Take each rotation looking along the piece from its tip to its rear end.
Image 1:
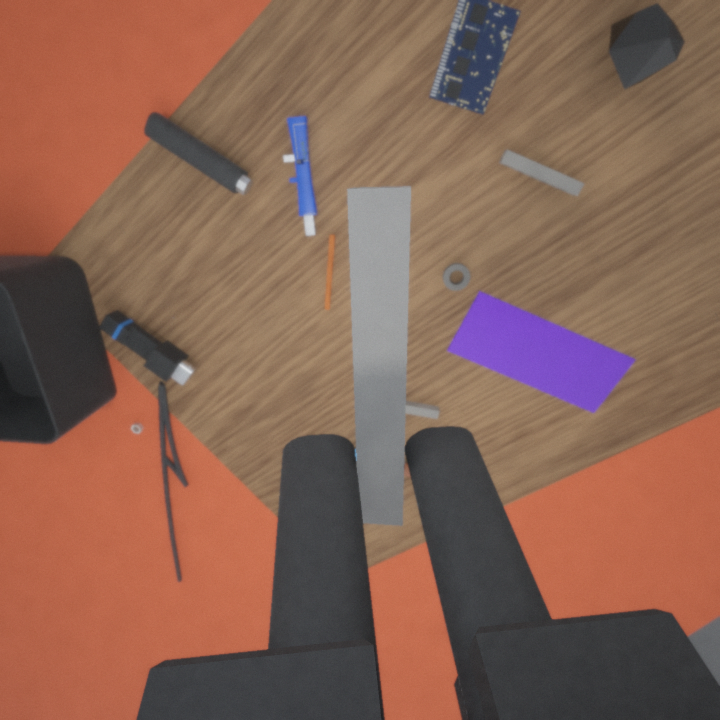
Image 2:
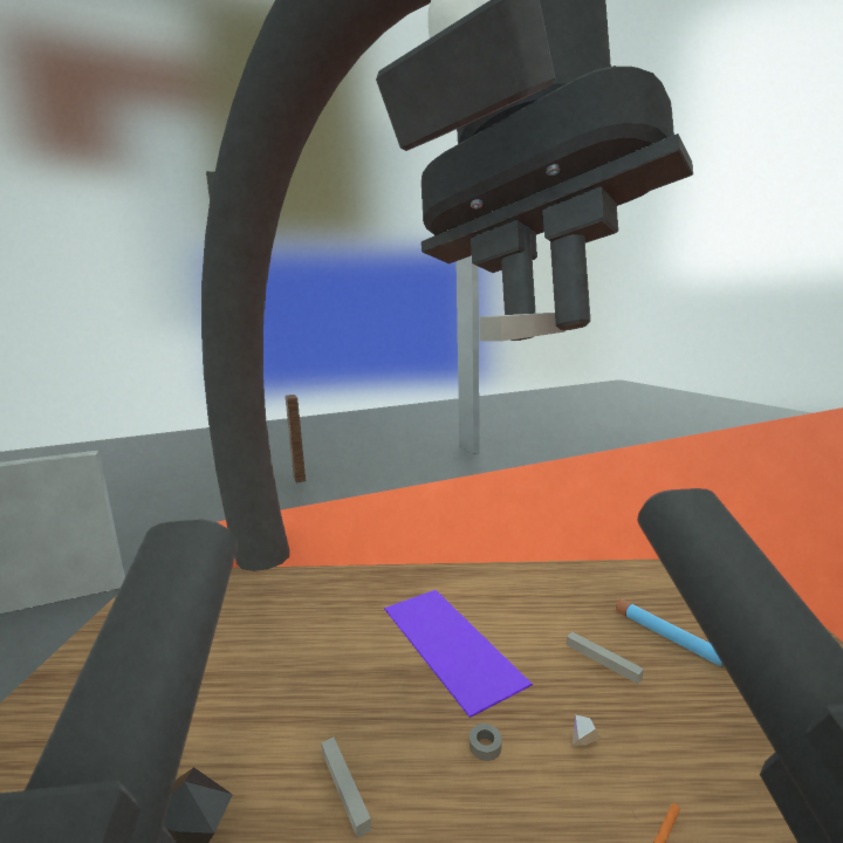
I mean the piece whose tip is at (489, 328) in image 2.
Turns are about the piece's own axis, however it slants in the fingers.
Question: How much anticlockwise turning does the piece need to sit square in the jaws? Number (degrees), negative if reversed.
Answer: 12
